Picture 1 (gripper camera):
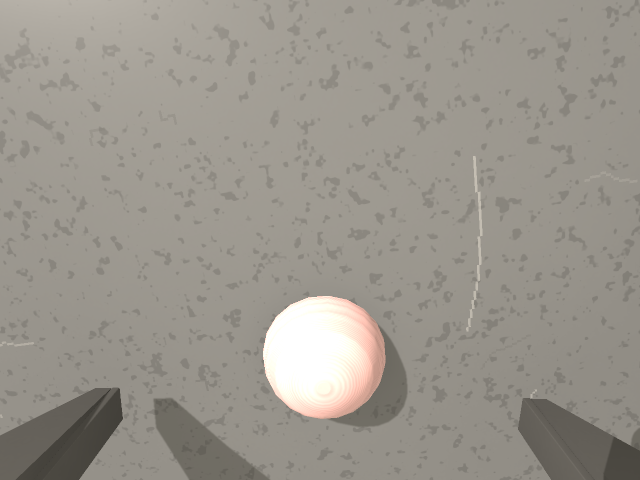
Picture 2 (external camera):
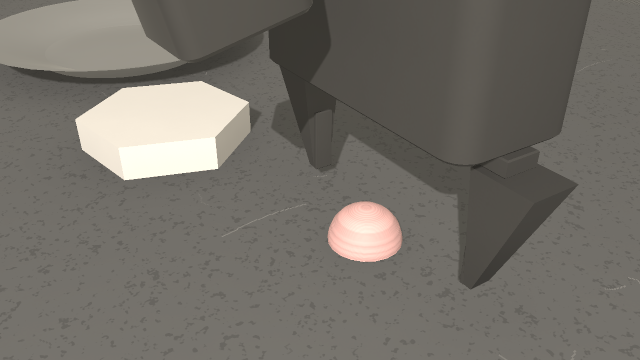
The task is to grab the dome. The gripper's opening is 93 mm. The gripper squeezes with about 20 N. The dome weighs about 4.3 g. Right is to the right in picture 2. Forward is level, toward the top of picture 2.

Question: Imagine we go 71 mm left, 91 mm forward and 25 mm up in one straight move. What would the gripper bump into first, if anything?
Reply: Nothing
